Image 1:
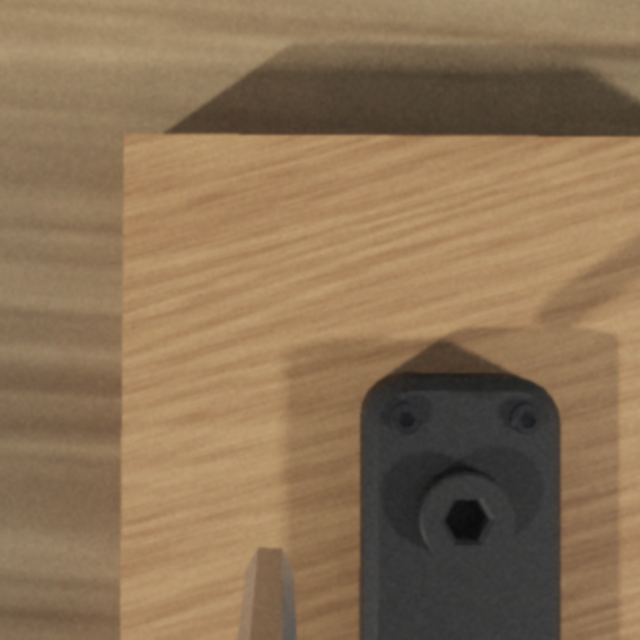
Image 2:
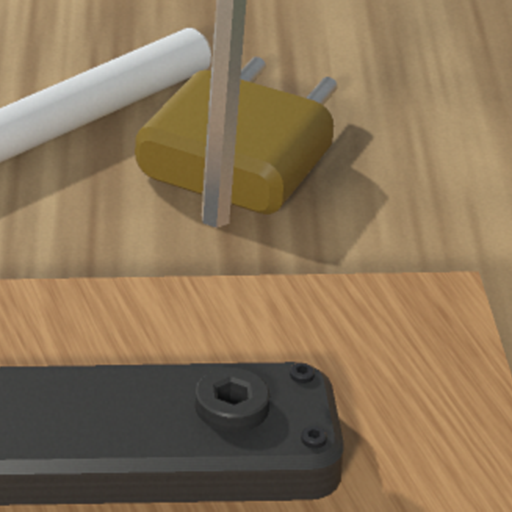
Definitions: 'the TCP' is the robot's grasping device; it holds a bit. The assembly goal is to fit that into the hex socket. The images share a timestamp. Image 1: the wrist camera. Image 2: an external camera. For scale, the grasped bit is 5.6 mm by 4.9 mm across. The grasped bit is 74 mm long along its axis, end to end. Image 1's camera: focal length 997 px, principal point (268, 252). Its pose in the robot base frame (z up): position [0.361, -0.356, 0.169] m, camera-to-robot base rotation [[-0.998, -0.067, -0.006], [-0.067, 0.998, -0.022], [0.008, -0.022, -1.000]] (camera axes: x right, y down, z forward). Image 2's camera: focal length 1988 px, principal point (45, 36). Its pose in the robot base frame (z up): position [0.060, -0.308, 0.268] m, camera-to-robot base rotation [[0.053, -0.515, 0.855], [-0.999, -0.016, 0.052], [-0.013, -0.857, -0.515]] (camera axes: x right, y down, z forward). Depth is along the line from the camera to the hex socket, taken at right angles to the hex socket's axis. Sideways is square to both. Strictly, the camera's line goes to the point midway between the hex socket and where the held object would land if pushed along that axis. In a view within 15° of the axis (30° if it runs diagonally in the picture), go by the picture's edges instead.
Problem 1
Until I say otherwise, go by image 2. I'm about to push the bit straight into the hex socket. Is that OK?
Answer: Not yet. Shift the bit 4.5 mm to the right and 27.0 mm toward the viewer. Then push it straight in.
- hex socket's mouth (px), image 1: (468, 520)
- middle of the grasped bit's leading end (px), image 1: (269, 567)
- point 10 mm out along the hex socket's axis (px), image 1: (484, 540)
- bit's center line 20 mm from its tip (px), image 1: (267, 620)
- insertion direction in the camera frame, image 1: [-0.01, 0.02, 1.00]
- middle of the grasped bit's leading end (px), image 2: (215, 220)
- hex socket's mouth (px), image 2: (232, 390)
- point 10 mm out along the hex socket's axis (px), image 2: (234, 346)
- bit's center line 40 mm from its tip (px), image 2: (229, 32)
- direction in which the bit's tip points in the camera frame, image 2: [-0.02, 0.87, 0.50]
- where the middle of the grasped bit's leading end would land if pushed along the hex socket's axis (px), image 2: (212, 294)
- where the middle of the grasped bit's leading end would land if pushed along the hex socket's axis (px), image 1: (268, 530)

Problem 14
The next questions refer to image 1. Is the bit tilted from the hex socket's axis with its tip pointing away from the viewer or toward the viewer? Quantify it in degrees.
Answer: away, 2 deg

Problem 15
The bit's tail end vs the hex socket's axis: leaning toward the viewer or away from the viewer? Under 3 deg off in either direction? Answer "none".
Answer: none
